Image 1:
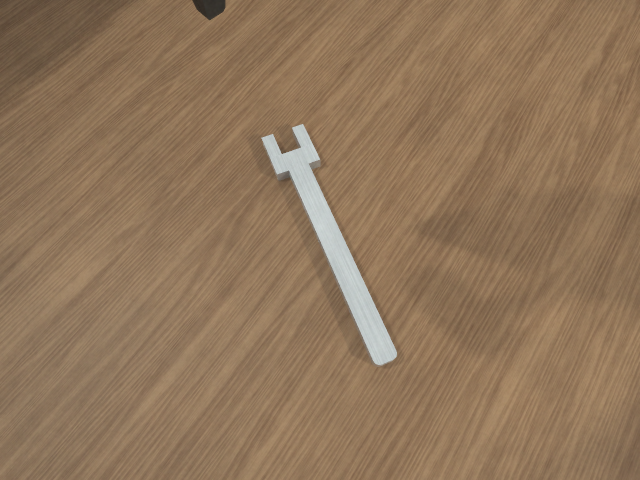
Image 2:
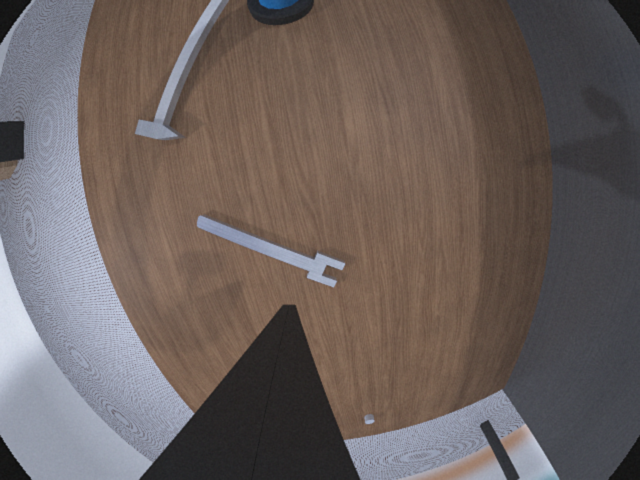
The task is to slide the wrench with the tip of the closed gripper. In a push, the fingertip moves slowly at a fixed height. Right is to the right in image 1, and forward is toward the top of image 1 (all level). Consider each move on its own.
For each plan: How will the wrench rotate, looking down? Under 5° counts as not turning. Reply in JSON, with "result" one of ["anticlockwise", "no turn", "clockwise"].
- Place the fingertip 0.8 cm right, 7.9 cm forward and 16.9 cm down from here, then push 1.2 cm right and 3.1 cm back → {"result": "no turn"}
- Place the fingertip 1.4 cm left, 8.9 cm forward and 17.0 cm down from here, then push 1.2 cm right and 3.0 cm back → {"result": "no turn"}
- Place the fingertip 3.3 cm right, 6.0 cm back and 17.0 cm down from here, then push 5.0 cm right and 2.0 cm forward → {"result": "anticlockwise"}
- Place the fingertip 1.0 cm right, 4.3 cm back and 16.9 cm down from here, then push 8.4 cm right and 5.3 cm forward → {"result": "anticlockwise"}
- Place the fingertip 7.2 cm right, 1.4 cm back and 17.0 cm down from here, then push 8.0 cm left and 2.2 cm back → {"result": "clockwise"}
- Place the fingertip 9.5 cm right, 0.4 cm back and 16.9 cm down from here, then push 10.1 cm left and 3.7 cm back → {"result": "clockwise"}
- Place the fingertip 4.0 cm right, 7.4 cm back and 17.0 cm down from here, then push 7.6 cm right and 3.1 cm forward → {"result": "anticlockwise"}
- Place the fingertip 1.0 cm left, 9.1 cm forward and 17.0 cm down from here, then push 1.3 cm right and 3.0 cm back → {"result": "no turn"}
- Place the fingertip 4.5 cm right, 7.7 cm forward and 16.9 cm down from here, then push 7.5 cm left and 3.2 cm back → {"result": "anticlockwise"}
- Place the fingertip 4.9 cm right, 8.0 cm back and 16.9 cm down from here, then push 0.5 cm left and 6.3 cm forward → {"result": "anticlockwise"}
